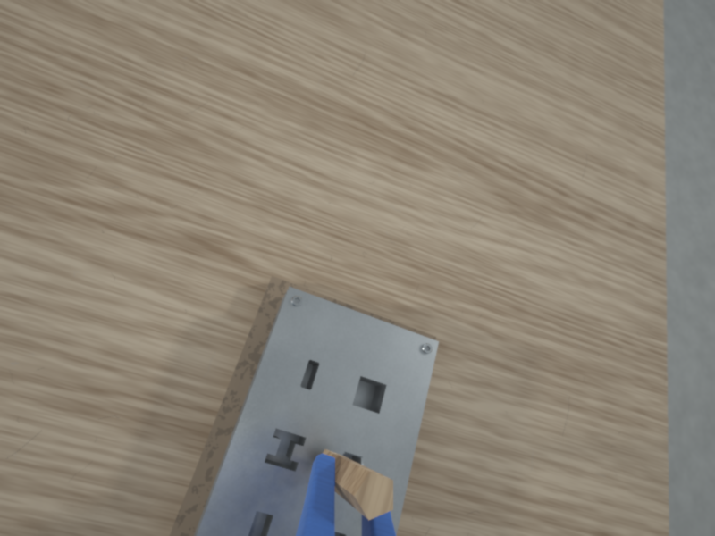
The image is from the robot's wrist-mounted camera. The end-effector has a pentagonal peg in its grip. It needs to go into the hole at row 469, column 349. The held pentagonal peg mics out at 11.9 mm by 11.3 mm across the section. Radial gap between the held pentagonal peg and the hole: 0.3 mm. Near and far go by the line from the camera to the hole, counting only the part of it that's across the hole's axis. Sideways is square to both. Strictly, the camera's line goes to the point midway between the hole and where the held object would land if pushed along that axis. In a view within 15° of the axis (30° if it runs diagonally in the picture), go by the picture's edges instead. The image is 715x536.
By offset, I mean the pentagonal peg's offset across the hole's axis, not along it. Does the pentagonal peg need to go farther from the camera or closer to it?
Farther from the camera, by 11 mm.
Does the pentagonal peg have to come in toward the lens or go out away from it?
out
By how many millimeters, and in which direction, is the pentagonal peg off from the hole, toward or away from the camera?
11 mm toward the camera
